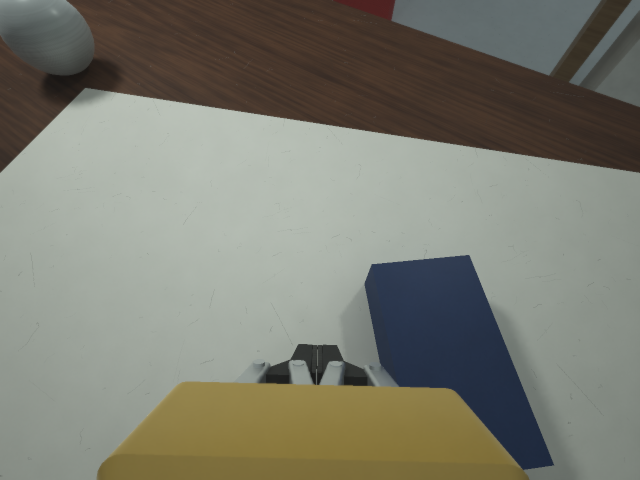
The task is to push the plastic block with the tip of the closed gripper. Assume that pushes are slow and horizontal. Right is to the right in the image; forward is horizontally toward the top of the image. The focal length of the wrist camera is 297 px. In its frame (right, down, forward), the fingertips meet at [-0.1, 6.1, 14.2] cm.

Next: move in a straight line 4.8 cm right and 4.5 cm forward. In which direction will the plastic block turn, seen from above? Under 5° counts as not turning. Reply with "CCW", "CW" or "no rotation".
CW

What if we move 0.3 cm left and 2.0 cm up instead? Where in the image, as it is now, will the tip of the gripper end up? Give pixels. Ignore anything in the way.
[310, 361]

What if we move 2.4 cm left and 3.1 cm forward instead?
[271, 304]
